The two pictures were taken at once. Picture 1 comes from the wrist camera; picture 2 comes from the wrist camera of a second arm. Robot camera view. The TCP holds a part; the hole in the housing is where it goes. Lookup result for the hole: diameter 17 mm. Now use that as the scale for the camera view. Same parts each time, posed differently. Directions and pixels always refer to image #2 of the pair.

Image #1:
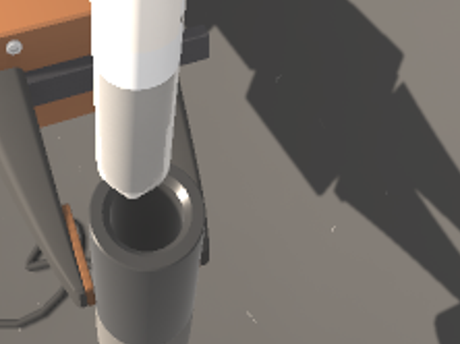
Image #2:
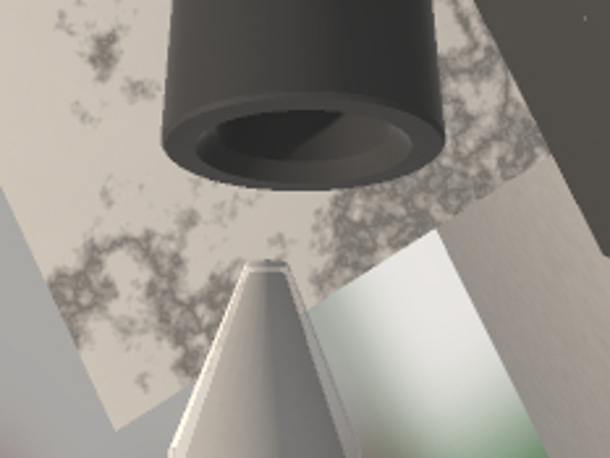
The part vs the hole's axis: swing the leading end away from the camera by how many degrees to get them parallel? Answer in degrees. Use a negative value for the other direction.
1.4
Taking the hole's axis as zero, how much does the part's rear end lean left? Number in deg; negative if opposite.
-0.3

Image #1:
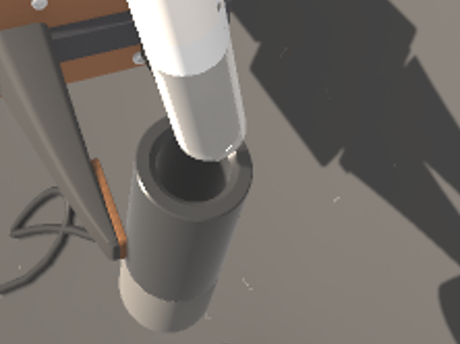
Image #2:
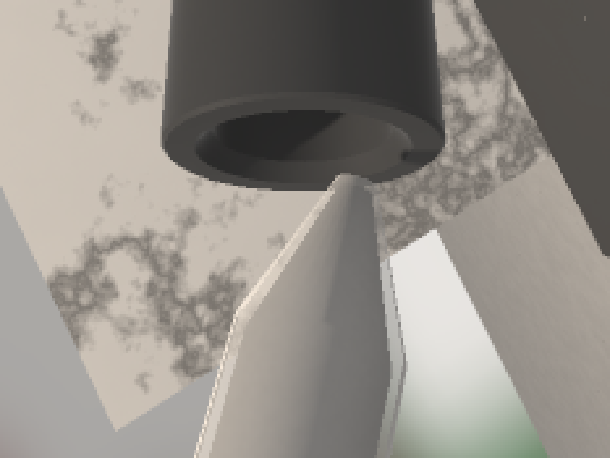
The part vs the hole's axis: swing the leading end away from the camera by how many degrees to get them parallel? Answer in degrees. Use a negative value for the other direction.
0.7
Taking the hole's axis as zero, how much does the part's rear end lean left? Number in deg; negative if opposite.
15.9

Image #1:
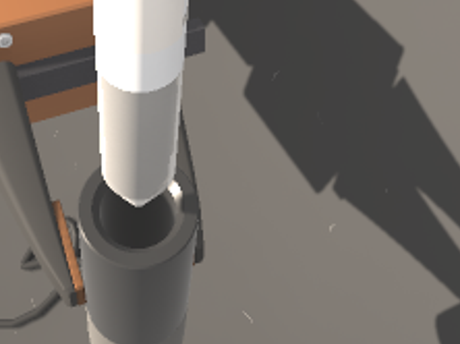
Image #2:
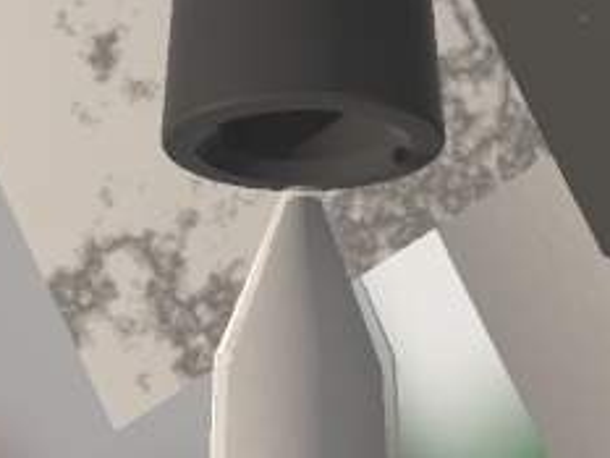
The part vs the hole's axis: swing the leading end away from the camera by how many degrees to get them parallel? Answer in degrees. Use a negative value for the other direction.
0.0
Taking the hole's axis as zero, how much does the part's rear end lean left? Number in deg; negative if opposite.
0.0

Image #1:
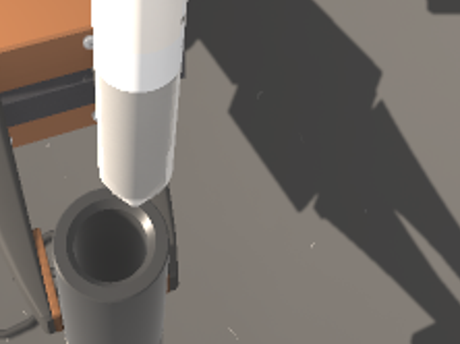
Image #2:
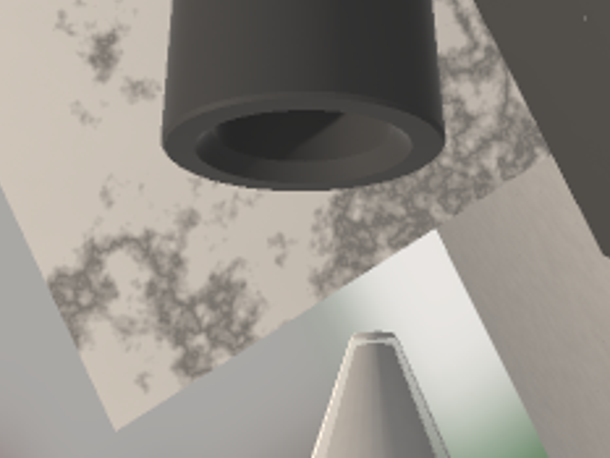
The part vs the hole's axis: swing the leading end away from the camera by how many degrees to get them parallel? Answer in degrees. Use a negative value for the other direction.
0.1
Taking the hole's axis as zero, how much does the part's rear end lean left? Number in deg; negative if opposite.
-0.4

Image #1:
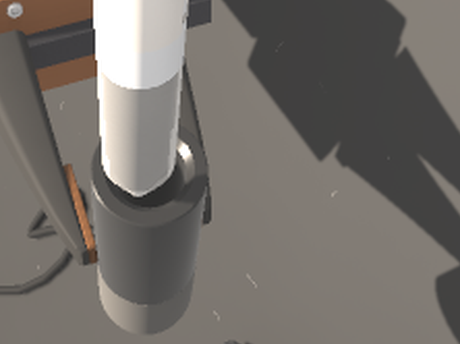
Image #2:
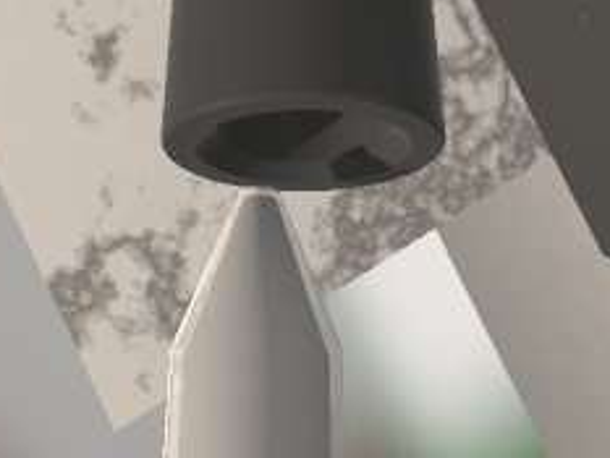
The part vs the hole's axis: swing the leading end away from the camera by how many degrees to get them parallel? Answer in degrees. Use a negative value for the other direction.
0.0
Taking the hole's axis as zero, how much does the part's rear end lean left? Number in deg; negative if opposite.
0.0

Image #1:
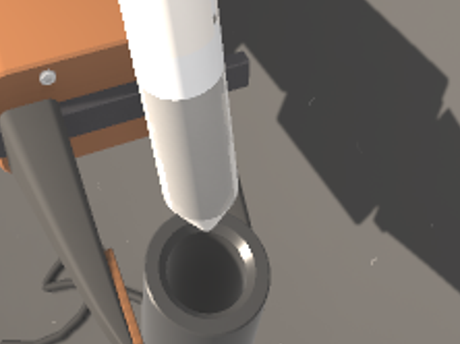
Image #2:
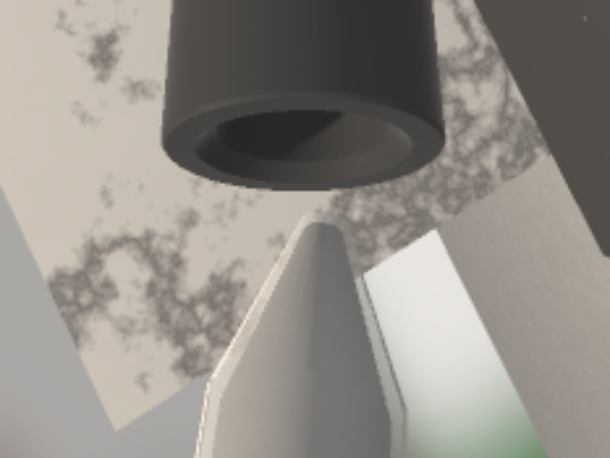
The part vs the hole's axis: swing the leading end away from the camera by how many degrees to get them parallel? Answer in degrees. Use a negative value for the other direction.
-7.2
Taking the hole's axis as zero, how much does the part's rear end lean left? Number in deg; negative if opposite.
6.8
